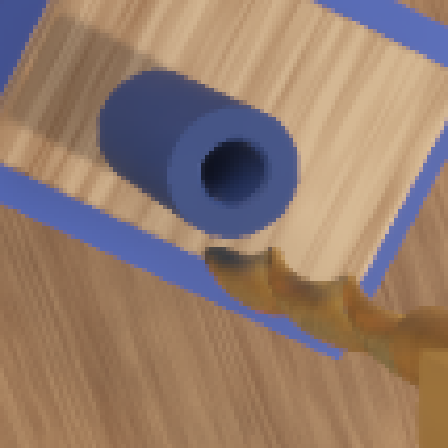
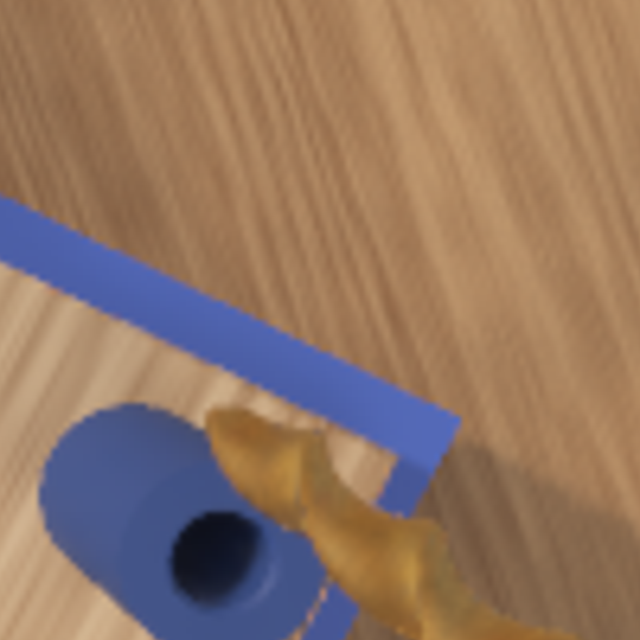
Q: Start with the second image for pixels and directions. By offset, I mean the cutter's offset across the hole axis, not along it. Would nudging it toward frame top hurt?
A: Yes
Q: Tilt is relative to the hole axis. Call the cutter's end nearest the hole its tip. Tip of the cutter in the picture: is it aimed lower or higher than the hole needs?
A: higher
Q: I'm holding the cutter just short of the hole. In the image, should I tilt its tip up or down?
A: Down
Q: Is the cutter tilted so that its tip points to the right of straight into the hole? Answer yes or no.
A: no
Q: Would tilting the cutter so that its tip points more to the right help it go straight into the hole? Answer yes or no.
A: yes
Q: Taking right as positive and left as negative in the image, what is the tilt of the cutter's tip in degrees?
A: -3°
